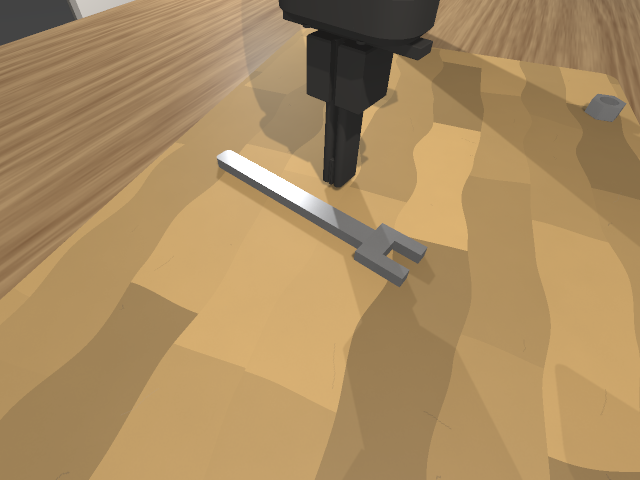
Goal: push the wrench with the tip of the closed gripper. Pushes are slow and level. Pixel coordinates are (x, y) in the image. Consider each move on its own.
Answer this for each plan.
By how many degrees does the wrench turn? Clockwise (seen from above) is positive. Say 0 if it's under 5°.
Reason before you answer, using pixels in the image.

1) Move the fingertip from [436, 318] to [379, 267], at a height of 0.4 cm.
Center of mass: [314, 209]
Looking along the push, its line passes 0.1 cm right of the center of mass.
That leaves almost no lever to turn it.
Answer: 0

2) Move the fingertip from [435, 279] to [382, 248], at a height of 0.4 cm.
Center of mass: [314, 209]
The line of the push goes through the center of mass.
That leaves almost no lever to turn it.
Answer: 0

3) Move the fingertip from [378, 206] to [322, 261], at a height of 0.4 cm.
Center of mass: [314, 209]
Looking along the push, its line passes 3.2 cm left of the center of mass.
Pushing on the left turns it clockwise.
Answer: 30

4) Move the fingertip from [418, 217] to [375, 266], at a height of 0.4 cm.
Center of mass: [314, 209]
Looking along the push, its line passes 5.8 cm left of the center of mass.
Pushing on the left turns it clockwise.
Answer: 23

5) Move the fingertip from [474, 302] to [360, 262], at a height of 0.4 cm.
Center of mass: [314, 209]
Looking along the push, its line passes 3.0 cm left of the center of mass.
Pushing on the left turns it clockwise.
Answer: 8

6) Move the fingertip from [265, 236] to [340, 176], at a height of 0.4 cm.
Center of mass: [314, 209]
Looking along the push, its line passes 0.8 cm left of the center of mass.
Pushing on the left turns it clockwise.
Answer: 32
